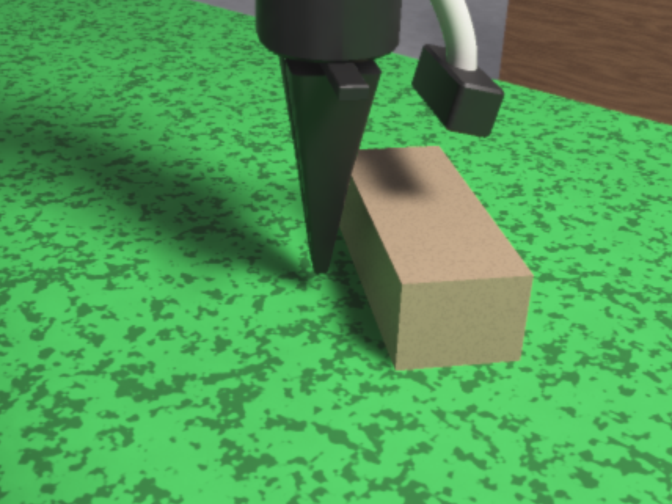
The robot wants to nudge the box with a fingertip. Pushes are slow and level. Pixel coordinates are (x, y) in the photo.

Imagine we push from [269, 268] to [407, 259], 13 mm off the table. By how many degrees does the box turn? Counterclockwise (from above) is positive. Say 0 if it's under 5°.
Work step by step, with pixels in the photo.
In the photo, it goes mostly right.
The center of mass is at [420, 243]. Projected to the push's height, it's at [418, 259].
The push's line passes through the center of mass.
Pushing right, through the center of mass, slides it with almost no turn.
Answer: 0
